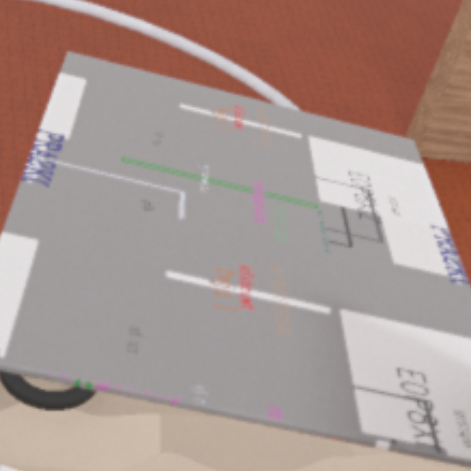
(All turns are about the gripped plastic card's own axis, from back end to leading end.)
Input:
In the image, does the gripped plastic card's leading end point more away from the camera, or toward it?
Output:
Away
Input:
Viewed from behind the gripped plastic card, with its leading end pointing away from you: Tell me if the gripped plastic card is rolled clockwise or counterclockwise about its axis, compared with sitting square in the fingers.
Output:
Clockwise
